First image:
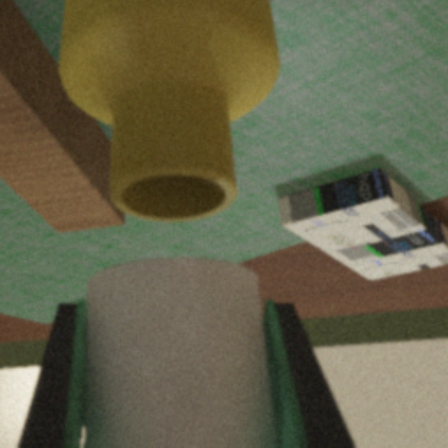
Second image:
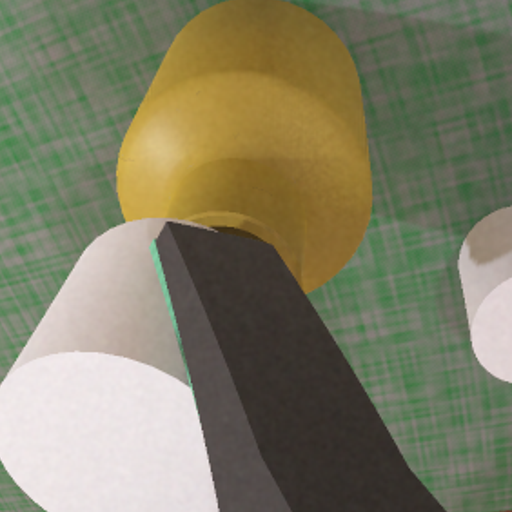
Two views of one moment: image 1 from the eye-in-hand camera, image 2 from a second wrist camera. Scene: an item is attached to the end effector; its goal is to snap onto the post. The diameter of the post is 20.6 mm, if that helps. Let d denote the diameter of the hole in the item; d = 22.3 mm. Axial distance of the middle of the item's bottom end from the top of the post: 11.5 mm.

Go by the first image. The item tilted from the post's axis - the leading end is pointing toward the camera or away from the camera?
toward
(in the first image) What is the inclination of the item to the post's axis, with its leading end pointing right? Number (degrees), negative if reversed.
-1
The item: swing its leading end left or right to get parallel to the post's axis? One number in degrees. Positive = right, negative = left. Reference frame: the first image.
1
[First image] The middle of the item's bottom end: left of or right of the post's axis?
left
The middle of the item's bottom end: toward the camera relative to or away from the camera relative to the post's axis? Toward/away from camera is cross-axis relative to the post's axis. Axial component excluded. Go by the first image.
away
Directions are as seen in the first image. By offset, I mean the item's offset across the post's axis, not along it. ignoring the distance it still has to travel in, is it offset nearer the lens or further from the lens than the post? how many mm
further from the lens, 5.1 mm
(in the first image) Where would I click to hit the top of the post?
(173, 198)
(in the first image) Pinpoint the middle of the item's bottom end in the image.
(171, 281)
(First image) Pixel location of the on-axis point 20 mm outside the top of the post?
(178, 332)
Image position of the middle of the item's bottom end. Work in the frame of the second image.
(175, 315)
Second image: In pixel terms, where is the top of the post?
(224, 282)
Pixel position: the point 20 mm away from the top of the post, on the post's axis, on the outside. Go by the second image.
(199, 384)
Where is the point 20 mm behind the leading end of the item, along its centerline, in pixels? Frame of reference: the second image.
(126, 432)
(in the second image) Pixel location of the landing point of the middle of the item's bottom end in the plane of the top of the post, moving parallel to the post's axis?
(191, 262)
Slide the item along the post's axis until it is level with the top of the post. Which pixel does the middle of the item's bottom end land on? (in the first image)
(169, 210)
